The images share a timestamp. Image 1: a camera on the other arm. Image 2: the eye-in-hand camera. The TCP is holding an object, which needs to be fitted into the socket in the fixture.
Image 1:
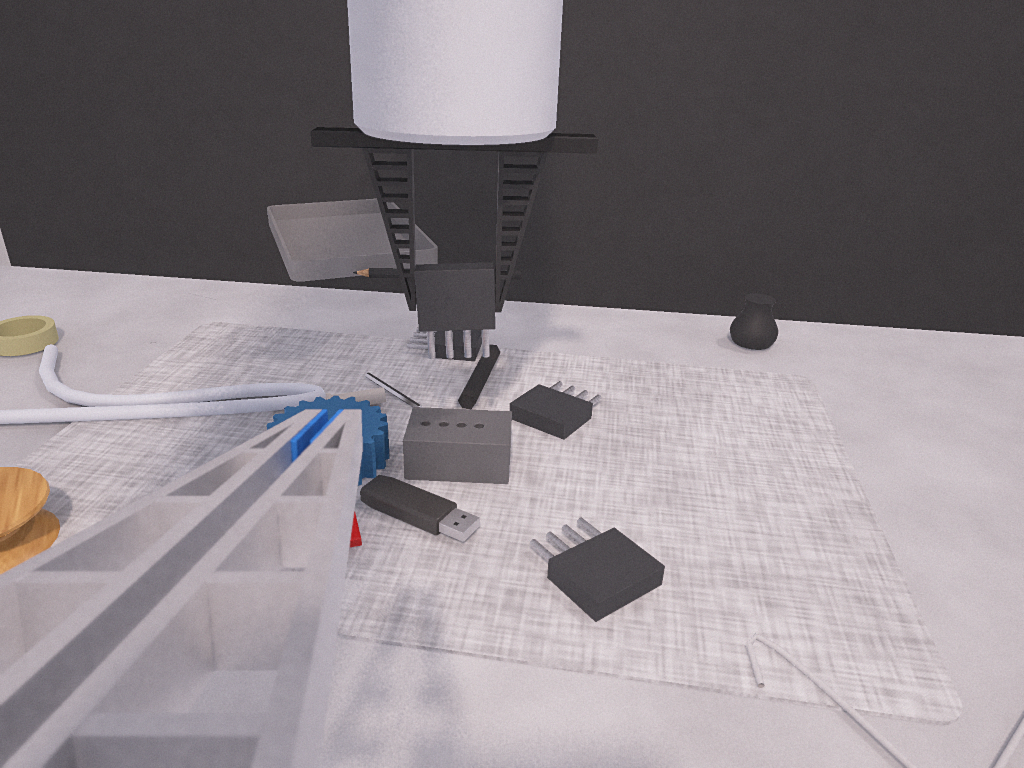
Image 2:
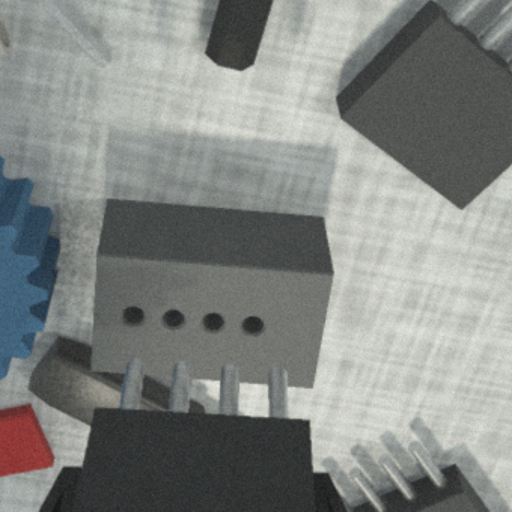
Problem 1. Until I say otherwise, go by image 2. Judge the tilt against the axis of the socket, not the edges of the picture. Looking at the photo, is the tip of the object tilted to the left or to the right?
To the right.

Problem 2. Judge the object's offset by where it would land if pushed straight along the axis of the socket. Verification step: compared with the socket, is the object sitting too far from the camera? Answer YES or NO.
NO

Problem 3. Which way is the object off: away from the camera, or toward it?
toward

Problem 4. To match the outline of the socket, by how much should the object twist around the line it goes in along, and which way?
Clockwise, 4°.

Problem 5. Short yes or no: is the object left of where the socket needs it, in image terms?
No

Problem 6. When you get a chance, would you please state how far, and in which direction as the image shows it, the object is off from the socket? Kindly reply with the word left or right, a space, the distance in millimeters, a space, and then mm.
right 2.6 mm

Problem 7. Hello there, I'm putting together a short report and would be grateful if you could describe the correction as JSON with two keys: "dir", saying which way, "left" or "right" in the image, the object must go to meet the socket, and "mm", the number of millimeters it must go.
{"dir": "left", "mm": 2.6}
